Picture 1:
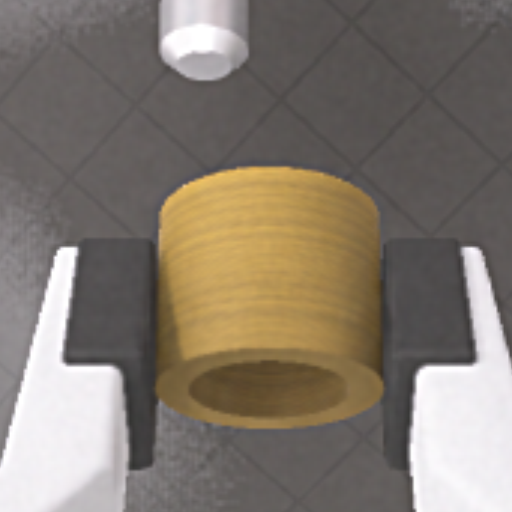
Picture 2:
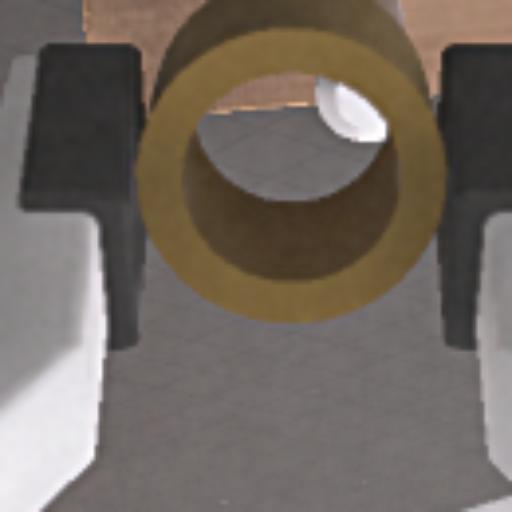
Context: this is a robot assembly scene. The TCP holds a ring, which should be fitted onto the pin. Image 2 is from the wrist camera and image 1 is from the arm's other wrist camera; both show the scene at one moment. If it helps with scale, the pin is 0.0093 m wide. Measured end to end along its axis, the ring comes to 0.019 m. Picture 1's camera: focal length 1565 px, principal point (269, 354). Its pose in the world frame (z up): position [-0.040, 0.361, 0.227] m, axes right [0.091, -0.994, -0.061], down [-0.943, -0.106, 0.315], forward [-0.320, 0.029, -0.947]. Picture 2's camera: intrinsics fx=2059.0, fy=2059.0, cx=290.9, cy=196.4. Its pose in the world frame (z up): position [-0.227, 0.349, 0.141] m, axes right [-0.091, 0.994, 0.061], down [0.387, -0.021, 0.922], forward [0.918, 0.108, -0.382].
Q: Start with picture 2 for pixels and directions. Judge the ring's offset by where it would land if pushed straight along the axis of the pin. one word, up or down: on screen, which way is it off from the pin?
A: up

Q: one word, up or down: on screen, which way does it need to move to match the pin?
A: down

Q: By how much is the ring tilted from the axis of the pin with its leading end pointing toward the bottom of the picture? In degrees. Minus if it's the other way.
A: 0
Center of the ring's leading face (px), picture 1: (269, 218)
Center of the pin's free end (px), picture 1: (203, 65)
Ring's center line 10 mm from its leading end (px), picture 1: (269, 307)
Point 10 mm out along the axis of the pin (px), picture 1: (202, 149)
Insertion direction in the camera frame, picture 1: [0.00, -0.93, 0.38]
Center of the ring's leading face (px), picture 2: (291, 108)
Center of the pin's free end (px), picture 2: (368, 97)
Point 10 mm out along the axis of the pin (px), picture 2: (372, 128)
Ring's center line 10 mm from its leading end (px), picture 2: (291, 144)
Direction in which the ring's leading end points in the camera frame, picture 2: [0.00, -0.31, 0.95]
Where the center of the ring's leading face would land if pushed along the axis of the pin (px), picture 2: (291, 59)
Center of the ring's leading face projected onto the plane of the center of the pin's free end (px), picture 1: (269, 83)
